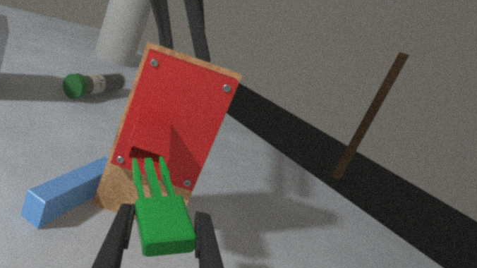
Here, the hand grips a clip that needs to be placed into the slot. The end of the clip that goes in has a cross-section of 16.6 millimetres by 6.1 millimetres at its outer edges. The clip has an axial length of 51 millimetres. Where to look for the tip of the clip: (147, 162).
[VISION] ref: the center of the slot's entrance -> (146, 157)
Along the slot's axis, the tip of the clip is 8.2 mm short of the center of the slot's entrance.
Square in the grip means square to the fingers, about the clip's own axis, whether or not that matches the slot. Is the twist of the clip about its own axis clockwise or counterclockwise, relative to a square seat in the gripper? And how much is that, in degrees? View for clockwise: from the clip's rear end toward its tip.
1° clockwise

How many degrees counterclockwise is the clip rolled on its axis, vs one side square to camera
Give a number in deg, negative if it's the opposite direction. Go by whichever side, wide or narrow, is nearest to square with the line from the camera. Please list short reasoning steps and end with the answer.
Across its tip, its midline runs from (132, 163) to (162, 161)
Square to the camera, that would run from (132, 166) to (162, 158)
So it's rolled about 15° clockwise
Final answer: -15

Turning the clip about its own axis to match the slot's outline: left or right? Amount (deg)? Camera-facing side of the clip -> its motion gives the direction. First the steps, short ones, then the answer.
Across its tip, its midline runs from (132, 163) to (162, 161)
Matched to the slot, that would run from (133, 159) to (161, 164)
So it's rolled about 16° left
Final answer: 16° right

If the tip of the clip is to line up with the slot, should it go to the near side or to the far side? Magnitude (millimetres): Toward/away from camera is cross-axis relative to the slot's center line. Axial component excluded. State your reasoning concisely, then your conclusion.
Tip at (147, 162), slot at (146, 157)
Gap along the axis ≈ 8.2 mm
Pushed straight in, it lands at (148, 155)
Its miss has a component of 2.4 px to the near side
Scale that way ≈ 1.78 px/mm
Offset = 2.4 / 1.78 = 1.3 mm
Final answer: 1.3 mm to the far side

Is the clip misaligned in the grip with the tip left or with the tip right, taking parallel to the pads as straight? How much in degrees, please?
16° left

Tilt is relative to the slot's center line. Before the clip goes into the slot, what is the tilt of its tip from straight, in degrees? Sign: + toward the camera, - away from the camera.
+10°

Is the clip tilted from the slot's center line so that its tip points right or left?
left

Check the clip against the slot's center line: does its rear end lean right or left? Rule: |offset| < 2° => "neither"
right

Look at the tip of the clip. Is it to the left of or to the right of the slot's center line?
right

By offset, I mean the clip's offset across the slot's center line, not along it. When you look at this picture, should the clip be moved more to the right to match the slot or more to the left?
left
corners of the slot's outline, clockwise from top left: (132, 145), (164, 156), (160, 168), (127, 157)
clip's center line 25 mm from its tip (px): (157, 198)
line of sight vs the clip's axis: 39°
